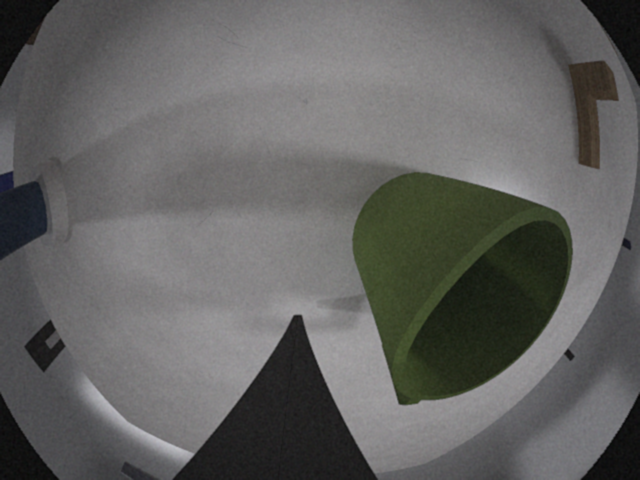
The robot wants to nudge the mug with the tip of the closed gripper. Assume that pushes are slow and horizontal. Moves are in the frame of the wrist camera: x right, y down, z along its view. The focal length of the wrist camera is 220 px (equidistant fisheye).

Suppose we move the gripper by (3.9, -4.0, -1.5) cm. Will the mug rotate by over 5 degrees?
Yes.

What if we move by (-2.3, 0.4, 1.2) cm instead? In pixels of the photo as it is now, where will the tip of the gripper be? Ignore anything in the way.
(264, 315)

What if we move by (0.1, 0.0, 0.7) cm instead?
(300, 314)

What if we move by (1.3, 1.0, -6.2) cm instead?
(321, 401)

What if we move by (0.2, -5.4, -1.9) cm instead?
(298, 222)
